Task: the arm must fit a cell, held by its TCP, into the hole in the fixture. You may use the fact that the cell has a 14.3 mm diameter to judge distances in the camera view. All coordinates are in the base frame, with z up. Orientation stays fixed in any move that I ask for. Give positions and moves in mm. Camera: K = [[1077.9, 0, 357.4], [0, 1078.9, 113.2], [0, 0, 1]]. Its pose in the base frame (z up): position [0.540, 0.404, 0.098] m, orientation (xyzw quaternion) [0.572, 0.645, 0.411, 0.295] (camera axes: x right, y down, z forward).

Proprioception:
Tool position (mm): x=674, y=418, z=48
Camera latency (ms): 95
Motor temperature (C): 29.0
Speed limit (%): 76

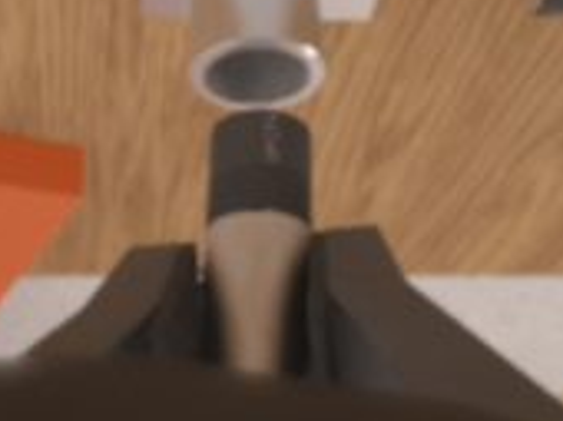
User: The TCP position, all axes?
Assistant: x=674, y=418, z=48
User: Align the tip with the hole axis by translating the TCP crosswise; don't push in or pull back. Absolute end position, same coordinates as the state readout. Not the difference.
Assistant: x=672, y=418, z=48
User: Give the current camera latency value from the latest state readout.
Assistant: 95 ms
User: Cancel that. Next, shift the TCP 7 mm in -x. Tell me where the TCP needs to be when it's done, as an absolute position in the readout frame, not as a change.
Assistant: x=667, y=418, z=48
